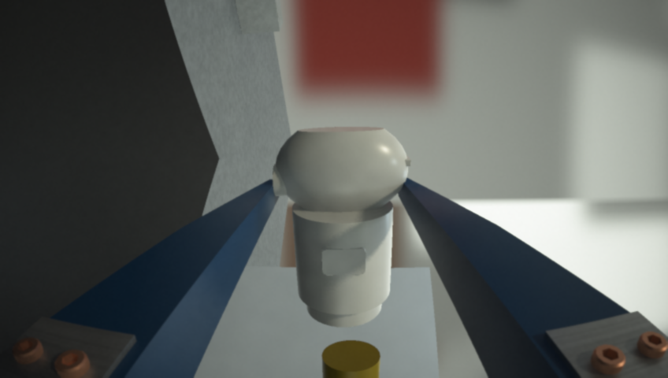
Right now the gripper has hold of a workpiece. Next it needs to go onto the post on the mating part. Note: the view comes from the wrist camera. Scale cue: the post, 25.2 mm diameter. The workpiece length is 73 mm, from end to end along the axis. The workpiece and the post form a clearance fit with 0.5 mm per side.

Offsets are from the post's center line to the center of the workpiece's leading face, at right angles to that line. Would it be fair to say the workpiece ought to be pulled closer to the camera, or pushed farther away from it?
pulled
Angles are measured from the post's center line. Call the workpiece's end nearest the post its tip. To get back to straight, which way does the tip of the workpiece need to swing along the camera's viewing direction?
Toward the camera
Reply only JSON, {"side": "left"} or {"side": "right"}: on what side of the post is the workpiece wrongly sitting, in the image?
{"side": "left"}
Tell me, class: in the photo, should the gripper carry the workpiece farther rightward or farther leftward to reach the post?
It should carry it farther rightward.
